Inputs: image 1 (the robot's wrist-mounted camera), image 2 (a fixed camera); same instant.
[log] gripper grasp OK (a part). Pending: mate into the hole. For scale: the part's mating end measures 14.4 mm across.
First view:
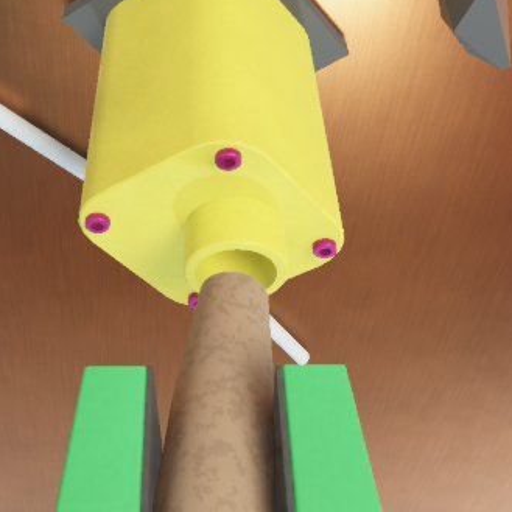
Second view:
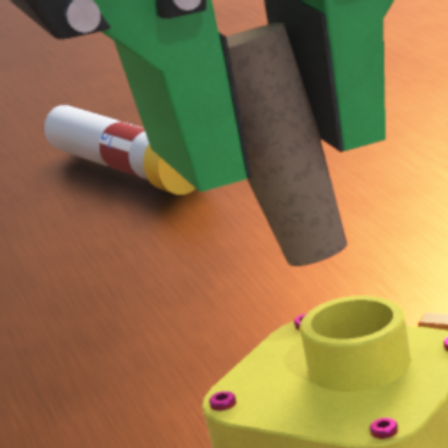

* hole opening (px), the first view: (235, 274)
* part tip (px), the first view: (233, 297)
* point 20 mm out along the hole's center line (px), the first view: (241, 390)
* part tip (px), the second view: (317, 253)
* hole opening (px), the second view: (352, 318)
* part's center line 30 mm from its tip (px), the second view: (255, 83)
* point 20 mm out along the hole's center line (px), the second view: (335, 212)
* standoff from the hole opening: 9.7 mm
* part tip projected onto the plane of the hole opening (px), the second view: (326, 302)
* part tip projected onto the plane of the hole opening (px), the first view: (231, 244)
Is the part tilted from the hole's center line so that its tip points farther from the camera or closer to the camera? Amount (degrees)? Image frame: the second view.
closer, 7.8°
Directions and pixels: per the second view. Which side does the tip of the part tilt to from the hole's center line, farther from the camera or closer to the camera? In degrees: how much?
closer, 7.8°
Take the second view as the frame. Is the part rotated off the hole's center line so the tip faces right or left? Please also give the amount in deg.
right, 10.4°
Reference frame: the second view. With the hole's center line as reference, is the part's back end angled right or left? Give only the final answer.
left
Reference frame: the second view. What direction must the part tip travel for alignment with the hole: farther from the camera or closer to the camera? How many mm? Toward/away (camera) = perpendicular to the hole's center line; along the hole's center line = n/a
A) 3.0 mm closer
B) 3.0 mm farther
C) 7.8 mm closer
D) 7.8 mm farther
C
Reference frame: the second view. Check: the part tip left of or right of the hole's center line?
left
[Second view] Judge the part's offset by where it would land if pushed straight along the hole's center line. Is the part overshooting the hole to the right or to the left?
left
